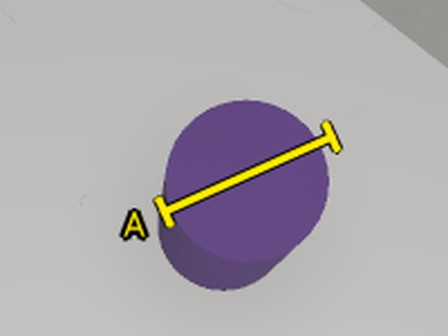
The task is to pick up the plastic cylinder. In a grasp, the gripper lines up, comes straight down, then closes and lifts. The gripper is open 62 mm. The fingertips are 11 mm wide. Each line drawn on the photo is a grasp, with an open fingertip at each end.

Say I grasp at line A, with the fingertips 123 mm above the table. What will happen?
The fingers miss it, and close on air.
